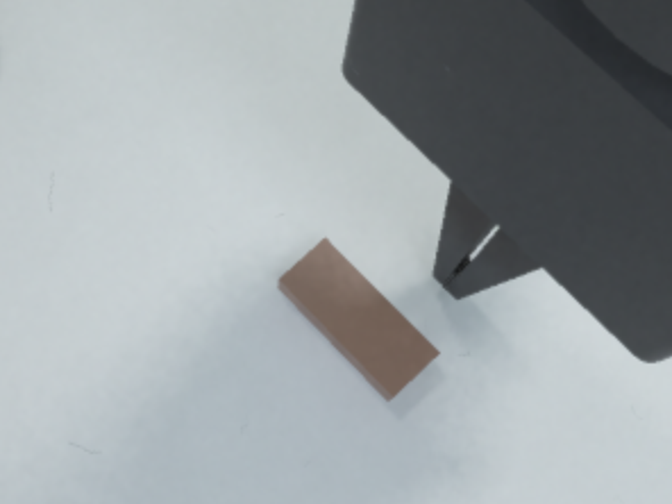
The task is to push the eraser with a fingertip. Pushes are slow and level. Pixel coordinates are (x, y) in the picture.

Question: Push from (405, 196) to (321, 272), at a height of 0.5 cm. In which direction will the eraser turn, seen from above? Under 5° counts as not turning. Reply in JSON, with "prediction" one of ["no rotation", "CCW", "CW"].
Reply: {"prediction": "CCW"}
